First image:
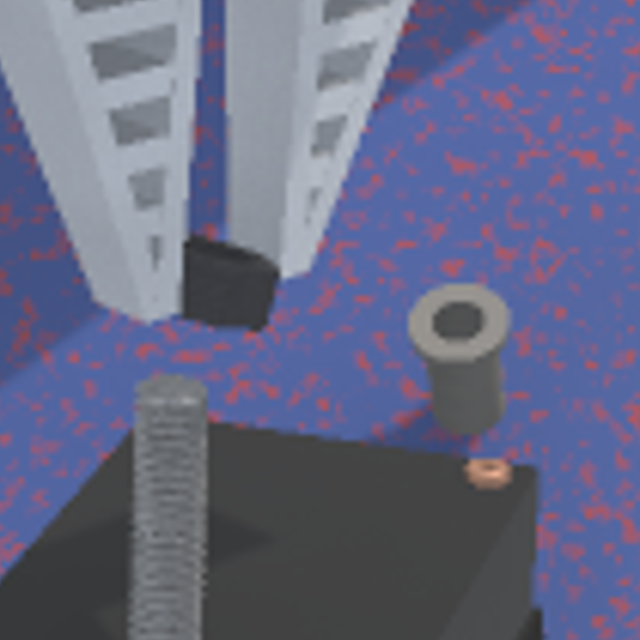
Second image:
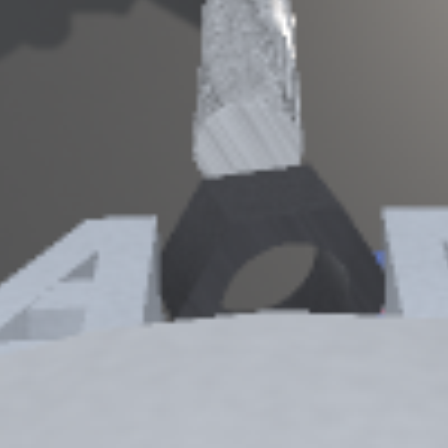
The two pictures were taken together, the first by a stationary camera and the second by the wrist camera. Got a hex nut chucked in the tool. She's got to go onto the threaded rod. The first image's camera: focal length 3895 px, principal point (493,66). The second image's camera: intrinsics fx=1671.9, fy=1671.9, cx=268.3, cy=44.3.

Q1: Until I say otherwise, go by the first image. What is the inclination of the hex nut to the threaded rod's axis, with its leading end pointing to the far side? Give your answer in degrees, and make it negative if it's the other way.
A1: -10
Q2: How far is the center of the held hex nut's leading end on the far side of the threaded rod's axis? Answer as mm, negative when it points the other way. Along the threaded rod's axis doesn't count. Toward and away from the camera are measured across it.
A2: -2.2
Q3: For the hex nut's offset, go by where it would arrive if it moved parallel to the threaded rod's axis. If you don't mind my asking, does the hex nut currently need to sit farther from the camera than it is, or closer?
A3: farther
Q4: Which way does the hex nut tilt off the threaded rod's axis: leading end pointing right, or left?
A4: Left
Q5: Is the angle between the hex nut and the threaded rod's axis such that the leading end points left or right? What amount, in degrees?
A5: Left, 14°
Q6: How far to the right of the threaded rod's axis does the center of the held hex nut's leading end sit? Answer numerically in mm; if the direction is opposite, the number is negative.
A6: 2.6
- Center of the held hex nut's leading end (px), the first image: (199,311)
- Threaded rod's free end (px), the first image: (172,387)
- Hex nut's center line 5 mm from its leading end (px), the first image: (211,266)
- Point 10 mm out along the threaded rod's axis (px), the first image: (174,301)
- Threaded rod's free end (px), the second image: (248,150)
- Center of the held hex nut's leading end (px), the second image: (255,254)
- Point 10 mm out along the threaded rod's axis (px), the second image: (248,210)
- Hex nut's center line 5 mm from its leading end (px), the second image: (278,290)
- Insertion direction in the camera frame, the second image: [-0.01, -0.34, 0.94]
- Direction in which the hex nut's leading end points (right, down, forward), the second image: [-0.30, -0.36, 0.89]
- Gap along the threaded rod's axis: 9.7 mm
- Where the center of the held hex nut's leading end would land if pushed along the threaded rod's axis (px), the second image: (254,193)
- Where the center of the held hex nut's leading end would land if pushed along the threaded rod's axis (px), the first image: (196,396)
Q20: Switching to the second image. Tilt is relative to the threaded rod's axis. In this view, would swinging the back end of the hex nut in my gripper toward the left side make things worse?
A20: No
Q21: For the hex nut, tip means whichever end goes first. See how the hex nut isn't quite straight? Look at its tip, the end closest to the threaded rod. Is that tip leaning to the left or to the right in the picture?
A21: Left
